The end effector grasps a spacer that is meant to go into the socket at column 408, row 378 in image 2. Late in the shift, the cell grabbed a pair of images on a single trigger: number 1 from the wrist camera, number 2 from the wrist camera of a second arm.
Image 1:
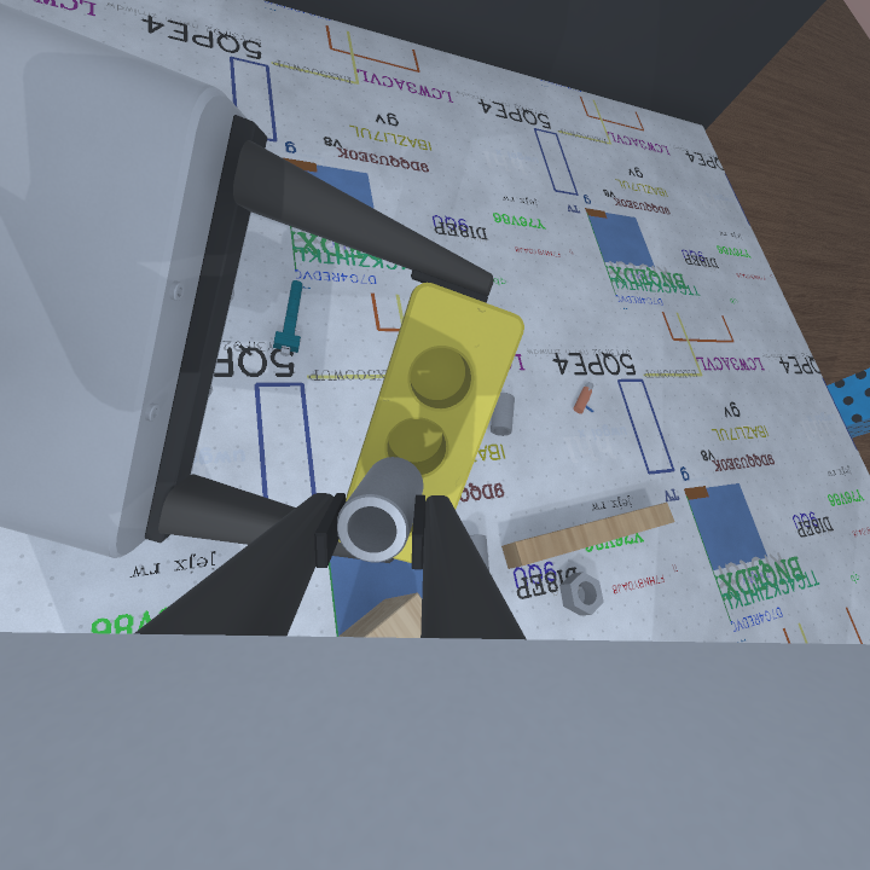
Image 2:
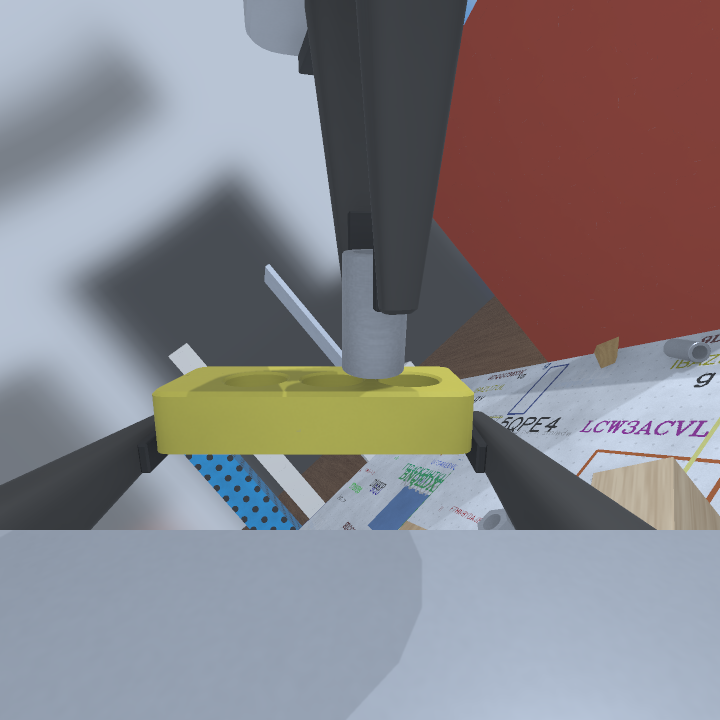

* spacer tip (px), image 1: [394, 484]
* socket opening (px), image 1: [394, 512]
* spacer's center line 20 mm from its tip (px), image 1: [380, 512]
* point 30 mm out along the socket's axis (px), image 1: [393, 566]
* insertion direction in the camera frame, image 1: [-0.08, -0.27, 0.96]
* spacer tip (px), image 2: [372, 367]
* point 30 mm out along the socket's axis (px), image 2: [411, 268]
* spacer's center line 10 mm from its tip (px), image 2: [373, 331]
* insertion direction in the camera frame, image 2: [0.00, 0.98, 0.19]
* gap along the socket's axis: 4.0 mm
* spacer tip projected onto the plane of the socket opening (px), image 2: [372, 381]
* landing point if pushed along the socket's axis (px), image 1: [394, 479]

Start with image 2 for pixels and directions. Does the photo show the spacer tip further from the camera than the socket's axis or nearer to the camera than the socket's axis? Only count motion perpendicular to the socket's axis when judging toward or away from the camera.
nearer

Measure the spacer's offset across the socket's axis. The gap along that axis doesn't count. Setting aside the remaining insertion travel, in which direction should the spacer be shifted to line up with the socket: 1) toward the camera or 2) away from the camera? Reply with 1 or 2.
2

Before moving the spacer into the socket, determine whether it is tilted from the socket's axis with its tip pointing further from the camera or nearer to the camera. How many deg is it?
10° further

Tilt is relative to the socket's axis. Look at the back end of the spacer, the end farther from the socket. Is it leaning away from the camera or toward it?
Toward it

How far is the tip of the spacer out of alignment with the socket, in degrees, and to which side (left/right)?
2 degrees, left

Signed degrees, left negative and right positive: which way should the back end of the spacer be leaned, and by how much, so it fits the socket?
-2°

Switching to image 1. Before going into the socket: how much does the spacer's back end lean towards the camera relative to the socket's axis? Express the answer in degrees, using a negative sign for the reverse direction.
+2
